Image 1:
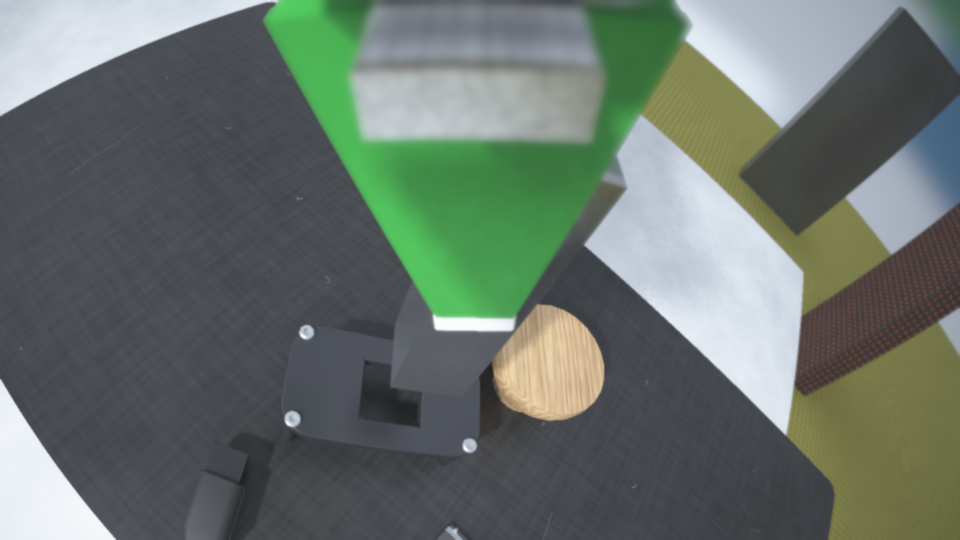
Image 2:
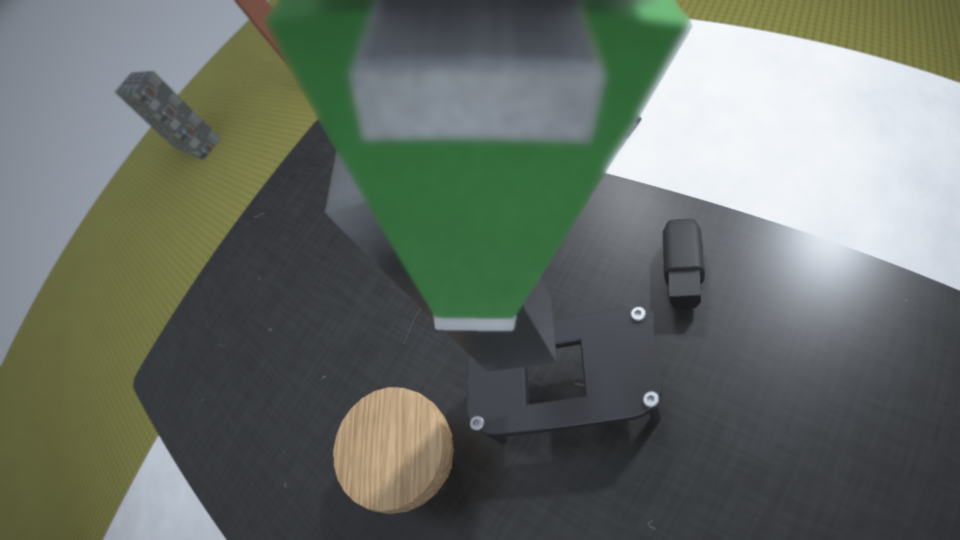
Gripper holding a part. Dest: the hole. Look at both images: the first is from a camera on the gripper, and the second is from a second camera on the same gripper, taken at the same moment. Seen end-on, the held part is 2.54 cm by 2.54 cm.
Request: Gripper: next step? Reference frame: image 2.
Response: Tilt the part's top 4 degrees left and 3 degrees toward the top of the picture, pivoting on its leading end. Move the part 2.0 mm right and 0.9 mm toward the bottom of the picture. Then guide it straight in.
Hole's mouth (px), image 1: (393, 392)
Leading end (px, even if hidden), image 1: (426, 361)
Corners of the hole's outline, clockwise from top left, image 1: (366, 359), (423, 369), (420, 426), (360, 416)
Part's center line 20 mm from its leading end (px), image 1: (442, 334)
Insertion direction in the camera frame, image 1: [-0.39, 0.52, 0.76]
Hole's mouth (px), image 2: (552, 371)
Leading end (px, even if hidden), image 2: (520, 335)
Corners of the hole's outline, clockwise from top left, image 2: (523, 349), (579, 339), (584, 395), (525, 404)
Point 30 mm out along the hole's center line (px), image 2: (533, 346)
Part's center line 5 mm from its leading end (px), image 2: (517, 330)
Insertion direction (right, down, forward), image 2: [0.39, 0.49, 0.78]
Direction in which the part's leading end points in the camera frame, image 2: [0.32, 0.46, 0.83]
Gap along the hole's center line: 39.6 mm
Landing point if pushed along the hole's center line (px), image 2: (548, 370)
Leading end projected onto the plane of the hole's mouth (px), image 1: (397, 395)
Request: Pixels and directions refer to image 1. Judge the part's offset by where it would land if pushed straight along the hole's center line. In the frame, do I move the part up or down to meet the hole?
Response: up
